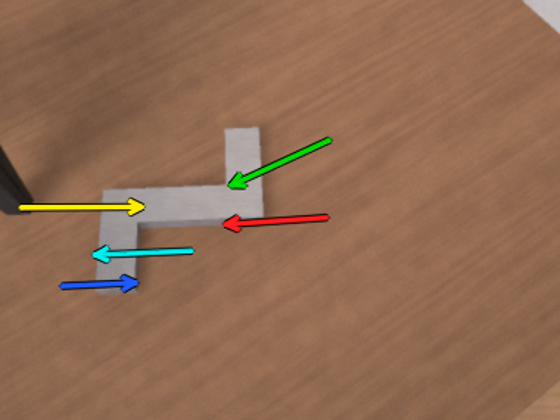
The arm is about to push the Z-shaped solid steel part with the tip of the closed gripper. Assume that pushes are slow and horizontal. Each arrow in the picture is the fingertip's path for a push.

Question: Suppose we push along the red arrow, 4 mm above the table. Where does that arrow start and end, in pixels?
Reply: From (326, 217) to (226, 224)

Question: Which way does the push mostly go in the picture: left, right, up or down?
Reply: left

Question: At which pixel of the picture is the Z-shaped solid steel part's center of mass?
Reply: (183, 206)

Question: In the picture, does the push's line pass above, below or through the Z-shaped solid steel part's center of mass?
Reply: Below it

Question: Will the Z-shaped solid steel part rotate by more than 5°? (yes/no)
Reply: yes
